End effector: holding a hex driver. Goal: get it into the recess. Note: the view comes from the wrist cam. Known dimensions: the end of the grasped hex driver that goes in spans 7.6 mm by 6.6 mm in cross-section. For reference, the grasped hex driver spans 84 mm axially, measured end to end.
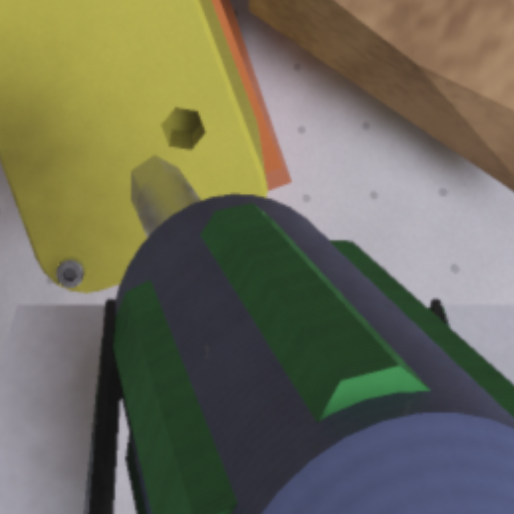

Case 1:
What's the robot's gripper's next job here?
Tilt the hex driver's rear end 12° to the left and 9° away from the viewer, pivoting on its leading end. Twist it 21° anticlockwise, as seen from its rear end. Shift the hex driver 3.2 mm to the right and 3.3 mm away from the viewer. Then push it straight in.
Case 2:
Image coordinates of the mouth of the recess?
(183, 128)
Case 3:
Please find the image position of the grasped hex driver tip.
(154, 182)
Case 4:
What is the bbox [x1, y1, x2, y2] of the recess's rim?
[161, 107, 205, 149]
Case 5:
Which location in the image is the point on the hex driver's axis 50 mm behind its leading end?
(248, 350)
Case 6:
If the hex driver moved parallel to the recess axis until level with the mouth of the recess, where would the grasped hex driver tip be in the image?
(168, 107)
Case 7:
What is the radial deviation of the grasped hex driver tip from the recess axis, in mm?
4.6 mm
